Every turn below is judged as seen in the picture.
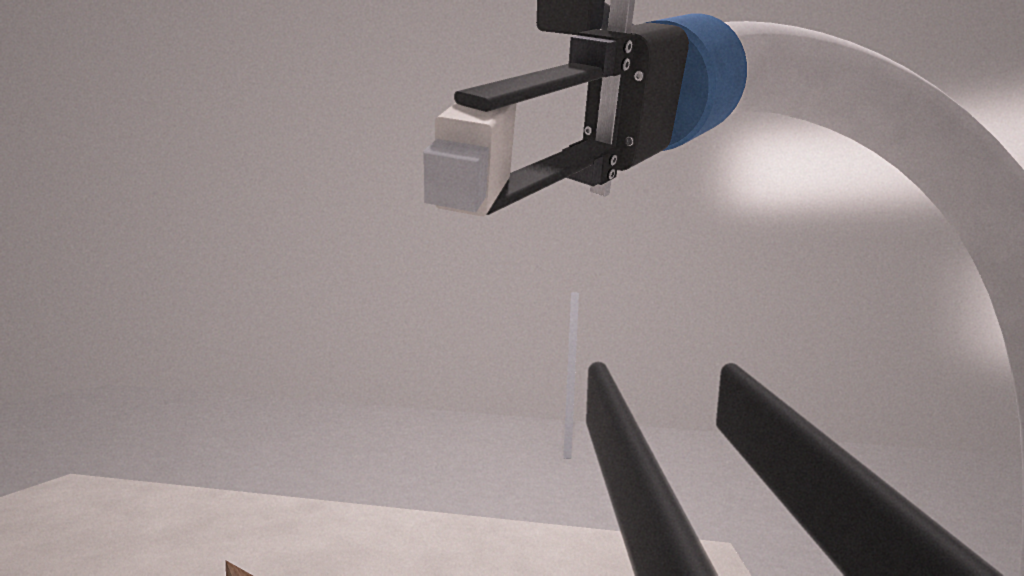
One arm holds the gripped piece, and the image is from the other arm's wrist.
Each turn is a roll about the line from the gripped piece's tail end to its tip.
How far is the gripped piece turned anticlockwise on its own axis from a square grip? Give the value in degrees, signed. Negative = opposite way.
-3.9
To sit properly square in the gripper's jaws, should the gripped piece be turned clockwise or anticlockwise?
anticlockwise
